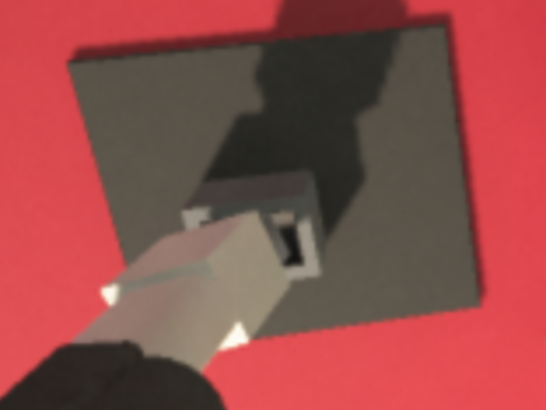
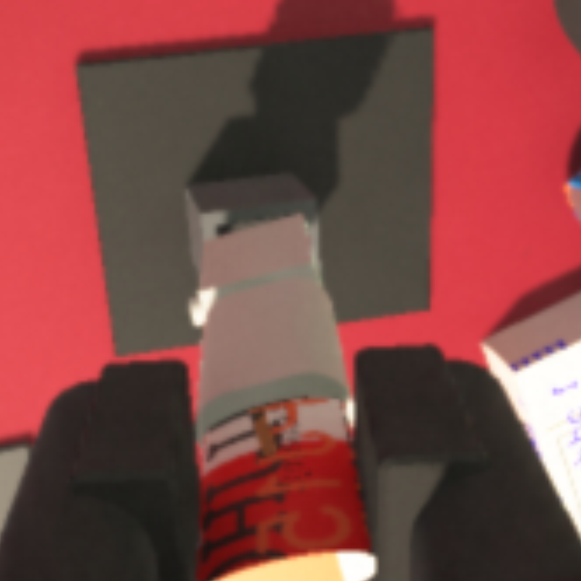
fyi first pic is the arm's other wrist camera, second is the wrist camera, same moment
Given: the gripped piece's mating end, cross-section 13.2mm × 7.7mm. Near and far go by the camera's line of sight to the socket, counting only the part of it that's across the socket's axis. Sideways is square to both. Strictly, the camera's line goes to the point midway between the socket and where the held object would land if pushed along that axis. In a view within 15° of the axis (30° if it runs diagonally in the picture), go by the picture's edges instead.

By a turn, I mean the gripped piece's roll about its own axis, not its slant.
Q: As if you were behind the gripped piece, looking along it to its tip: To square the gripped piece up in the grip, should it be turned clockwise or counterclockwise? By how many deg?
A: 13 degrees clockwise
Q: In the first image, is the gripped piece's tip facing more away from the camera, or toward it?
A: Away
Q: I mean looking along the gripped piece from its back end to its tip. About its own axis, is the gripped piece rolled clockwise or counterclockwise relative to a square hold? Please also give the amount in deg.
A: 13 degrees counterclockwise
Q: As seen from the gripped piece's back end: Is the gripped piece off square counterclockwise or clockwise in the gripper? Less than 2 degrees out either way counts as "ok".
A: Counterclockwise
